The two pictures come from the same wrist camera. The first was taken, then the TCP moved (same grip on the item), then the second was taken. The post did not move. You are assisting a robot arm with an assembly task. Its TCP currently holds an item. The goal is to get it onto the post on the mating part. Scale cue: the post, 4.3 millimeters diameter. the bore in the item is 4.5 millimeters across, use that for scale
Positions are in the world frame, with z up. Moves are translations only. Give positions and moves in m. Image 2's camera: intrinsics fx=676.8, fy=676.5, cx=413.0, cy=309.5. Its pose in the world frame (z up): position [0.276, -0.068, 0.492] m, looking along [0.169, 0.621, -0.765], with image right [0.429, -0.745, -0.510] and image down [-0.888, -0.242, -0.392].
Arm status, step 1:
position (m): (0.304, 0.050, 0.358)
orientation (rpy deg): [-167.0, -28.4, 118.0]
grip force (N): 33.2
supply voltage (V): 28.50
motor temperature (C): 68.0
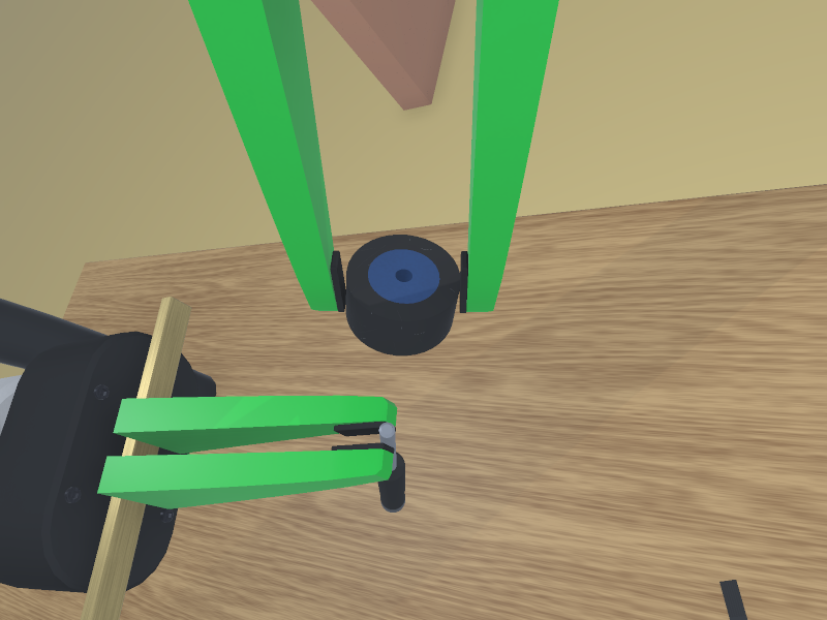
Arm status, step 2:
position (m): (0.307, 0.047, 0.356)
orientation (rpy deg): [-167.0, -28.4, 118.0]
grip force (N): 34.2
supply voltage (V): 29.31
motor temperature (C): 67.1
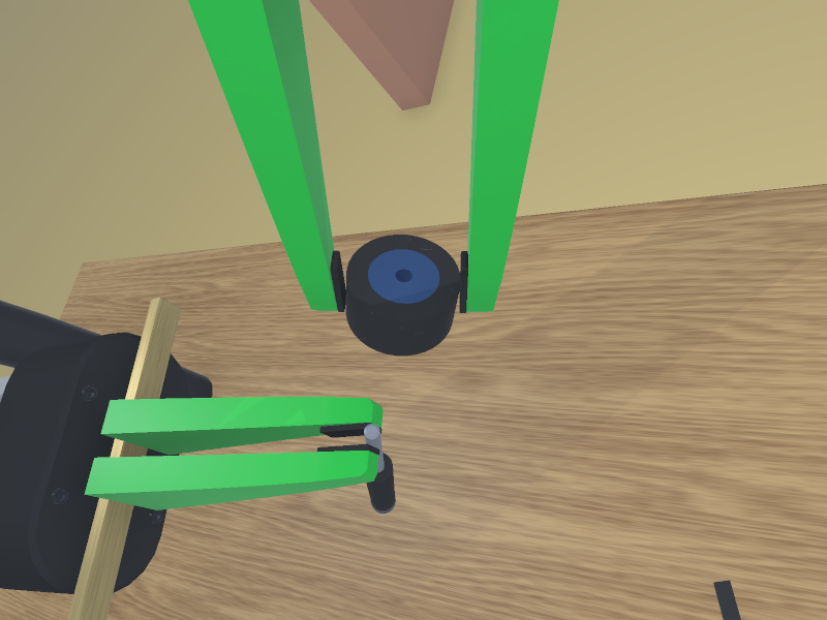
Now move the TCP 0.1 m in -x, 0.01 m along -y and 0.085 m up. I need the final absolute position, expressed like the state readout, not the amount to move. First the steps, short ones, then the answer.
Now at (0.307, 0.047, 0.356)
Move by (-0.100, -0.010, 0.085)
x: 0.307 - 0.100 = 0.207
y: 0.047 - 0.010 = 0.037
z: 0.356 + 0.085 = 0.441
Final answer: (0.207, 0.037, 0.441)
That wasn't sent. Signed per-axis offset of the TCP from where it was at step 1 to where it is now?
(0.003, -0.003, -0.002)
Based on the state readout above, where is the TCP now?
(0.307, 0.047, 0.356)
